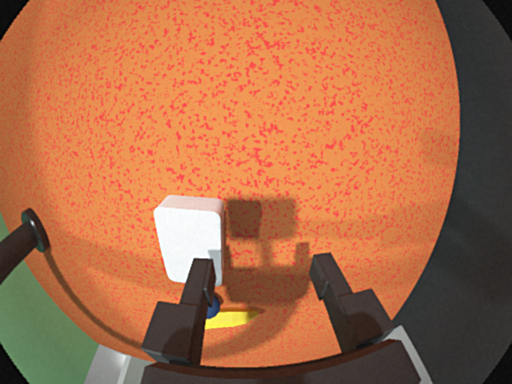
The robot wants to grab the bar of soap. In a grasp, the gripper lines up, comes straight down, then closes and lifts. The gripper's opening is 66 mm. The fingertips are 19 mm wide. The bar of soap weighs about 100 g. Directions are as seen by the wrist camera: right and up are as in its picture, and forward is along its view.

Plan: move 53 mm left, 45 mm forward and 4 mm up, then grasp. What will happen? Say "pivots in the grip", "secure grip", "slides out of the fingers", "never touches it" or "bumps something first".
bumps something first

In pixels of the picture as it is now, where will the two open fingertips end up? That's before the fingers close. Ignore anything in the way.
(171, 241) and (239, 242)

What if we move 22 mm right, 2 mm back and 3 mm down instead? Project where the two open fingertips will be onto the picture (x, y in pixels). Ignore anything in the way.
(247, 274) and (339, 266)

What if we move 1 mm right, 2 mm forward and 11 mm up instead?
(216, 252) and (312, 248)
